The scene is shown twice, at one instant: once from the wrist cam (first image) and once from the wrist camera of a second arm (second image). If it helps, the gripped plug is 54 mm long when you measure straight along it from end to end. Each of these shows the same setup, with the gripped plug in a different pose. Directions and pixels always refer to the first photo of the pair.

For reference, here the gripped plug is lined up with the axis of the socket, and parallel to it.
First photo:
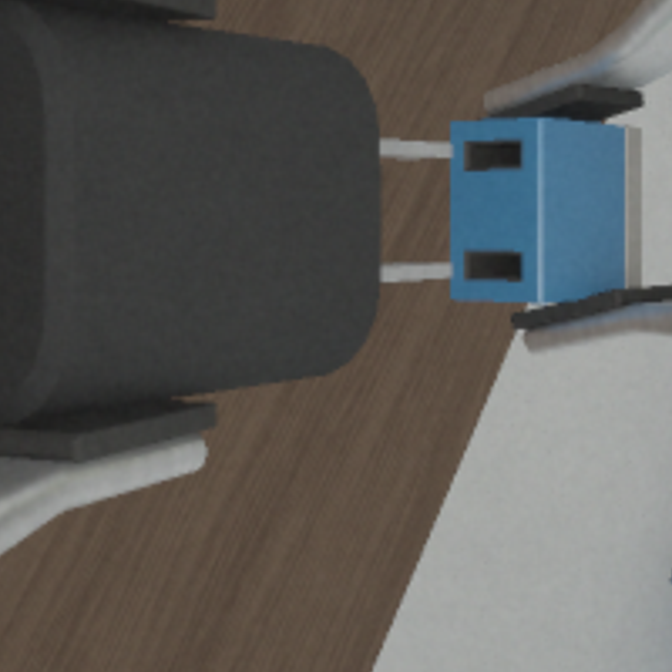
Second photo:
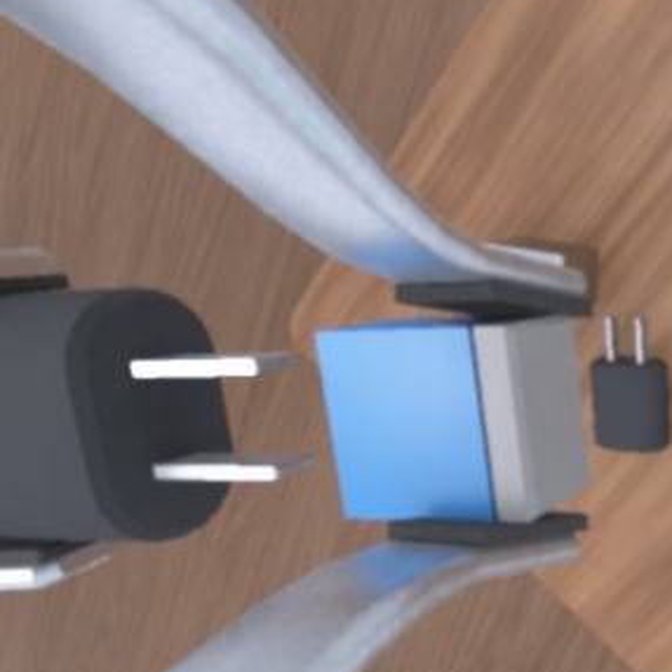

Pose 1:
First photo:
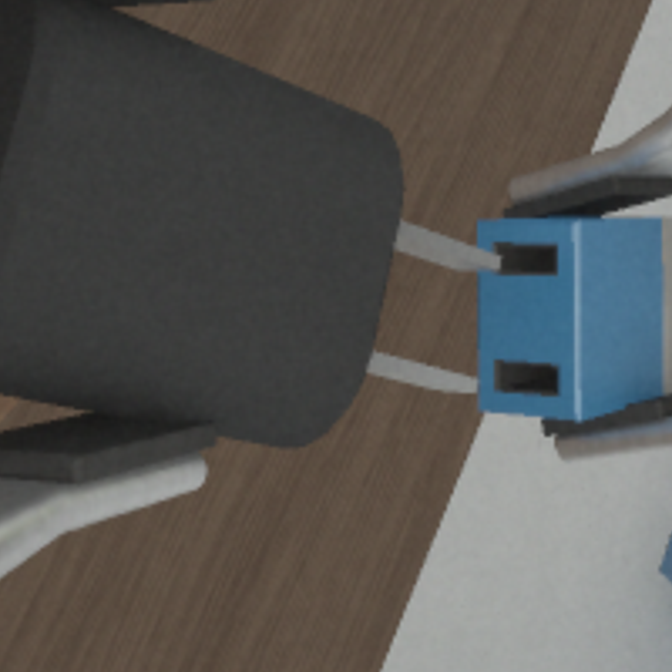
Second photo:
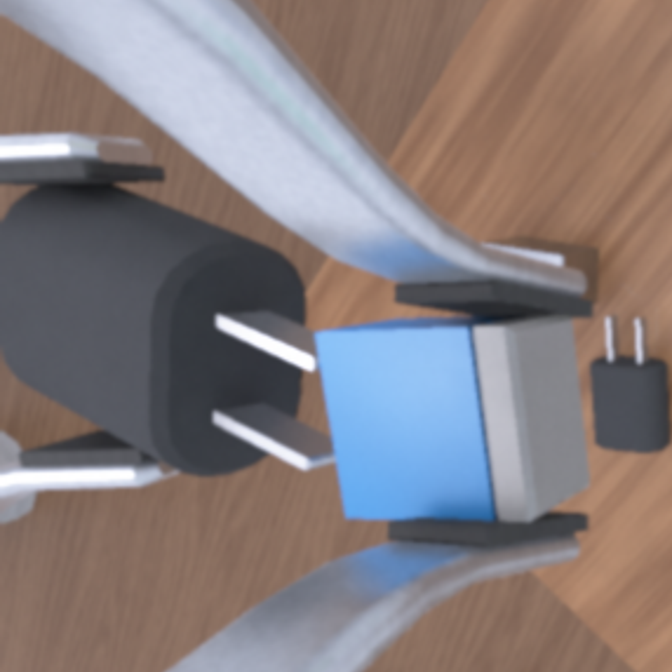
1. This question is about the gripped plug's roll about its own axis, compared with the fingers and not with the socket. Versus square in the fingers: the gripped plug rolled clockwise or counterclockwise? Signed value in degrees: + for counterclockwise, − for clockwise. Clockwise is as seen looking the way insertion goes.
2

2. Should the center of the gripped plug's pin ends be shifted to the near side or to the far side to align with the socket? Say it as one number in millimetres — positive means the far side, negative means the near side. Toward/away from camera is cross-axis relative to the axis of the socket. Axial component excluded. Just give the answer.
-2

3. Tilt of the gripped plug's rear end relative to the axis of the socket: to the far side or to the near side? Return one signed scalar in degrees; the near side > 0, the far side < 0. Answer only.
-10

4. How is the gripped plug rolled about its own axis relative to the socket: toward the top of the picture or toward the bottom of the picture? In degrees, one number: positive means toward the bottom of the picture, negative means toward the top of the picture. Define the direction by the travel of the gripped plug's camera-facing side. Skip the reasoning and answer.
0
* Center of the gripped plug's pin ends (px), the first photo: [470, 324]
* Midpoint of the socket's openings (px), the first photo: [525, 318]
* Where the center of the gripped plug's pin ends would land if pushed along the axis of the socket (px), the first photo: [507, 318]
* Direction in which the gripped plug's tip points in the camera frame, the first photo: [0.68, 0.28, 0.68]
